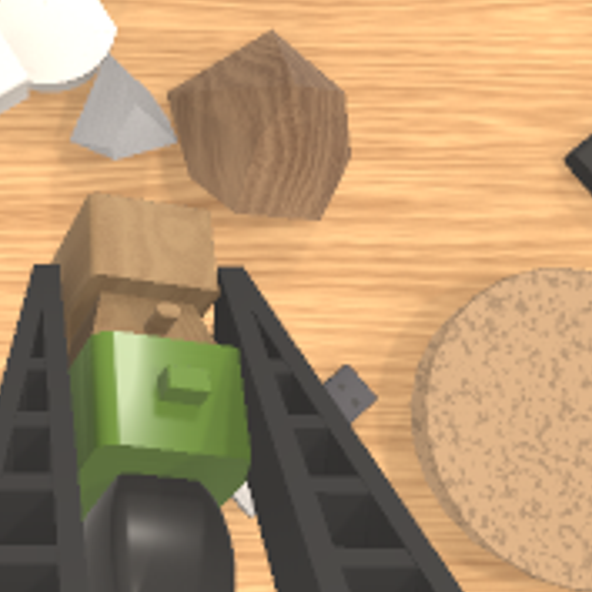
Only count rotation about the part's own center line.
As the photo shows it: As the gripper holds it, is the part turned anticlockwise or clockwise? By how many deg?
13.9° clockwise
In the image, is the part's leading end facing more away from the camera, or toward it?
away
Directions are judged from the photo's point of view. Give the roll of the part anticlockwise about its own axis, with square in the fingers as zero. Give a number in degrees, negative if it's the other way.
-13.9
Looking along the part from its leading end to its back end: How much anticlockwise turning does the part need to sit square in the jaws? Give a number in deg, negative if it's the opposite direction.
-13.9
